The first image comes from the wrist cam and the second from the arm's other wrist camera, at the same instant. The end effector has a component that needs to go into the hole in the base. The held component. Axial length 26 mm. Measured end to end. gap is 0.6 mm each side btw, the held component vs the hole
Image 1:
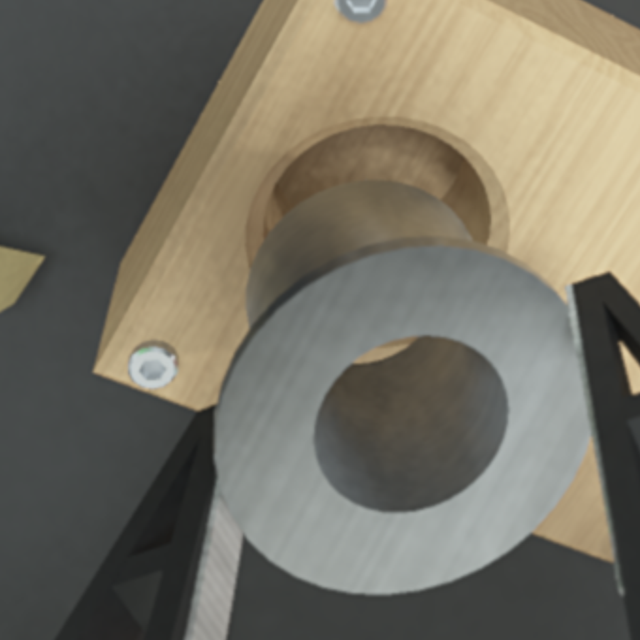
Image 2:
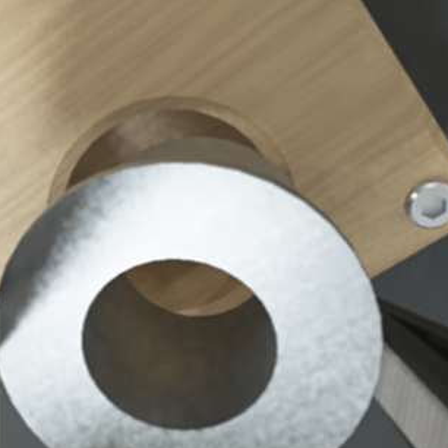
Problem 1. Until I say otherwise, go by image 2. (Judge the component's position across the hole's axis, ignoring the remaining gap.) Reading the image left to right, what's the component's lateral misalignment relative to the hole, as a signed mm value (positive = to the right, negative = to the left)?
+2.4 mm
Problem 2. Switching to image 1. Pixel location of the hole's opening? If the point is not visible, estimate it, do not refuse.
[379, 236]
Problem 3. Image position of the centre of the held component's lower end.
[364, 289]
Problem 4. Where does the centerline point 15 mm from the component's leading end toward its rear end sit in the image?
[390, 362]
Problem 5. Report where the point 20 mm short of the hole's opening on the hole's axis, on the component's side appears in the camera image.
[392, 339]
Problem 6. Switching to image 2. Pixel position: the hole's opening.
[169, 219]
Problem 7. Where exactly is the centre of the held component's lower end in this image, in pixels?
[195, 246]
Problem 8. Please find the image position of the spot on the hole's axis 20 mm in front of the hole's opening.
[180, 279]
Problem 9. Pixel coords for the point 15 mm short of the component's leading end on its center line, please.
[185, 299]
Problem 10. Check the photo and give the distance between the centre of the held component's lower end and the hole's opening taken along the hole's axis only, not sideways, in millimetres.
9.3
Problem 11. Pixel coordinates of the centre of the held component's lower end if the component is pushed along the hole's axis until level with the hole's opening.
[189, 220]
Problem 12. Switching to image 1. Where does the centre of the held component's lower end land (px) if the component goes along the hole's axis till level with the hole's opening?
[360, 244]
